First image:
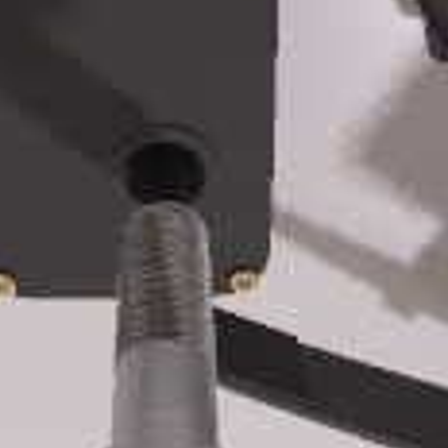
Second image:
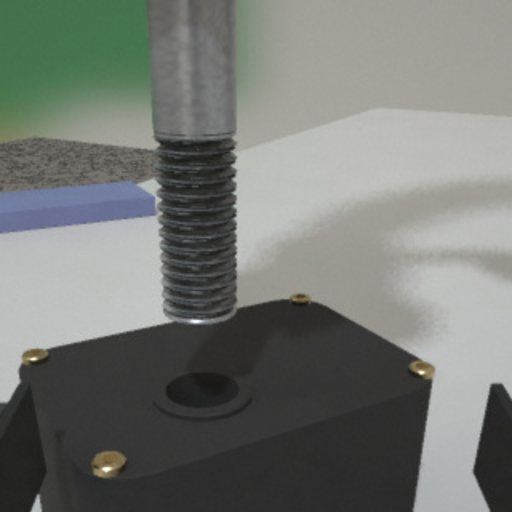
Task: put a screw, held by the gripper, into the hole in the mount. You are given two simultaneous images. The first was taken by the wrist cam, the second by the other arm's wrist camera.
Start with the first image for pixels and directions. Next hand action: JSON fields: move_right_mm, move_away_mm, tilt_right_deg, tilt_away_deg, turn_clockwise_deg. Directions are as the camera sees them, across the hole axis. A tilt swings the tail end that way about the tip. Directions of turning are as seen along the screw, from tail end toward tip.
{"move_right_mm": 0.0, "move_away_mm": 0.0, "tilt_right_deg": 0, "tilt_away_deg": 0, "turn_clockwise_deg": 0}
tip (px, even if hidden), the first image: (164, 234)
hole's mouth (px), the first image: (164, 176)
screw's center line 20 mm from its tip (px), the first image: (164, 308)
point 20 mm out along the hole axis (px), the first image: (164, 239)
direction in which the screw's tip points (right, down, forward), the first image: [0.00, -0.47, 0.88]
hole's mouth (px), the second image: (202, 389)
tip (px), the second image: (200, 311)
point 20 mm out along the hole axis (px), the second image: (199, 305)
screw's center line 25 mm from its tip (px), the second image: (196, 191)
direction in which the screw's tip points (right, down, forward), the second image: [-0.01, 0.89, 0.46]
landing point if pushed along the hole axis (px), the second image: (202, 389)
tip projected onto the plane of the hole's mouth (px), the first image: (164, 176)
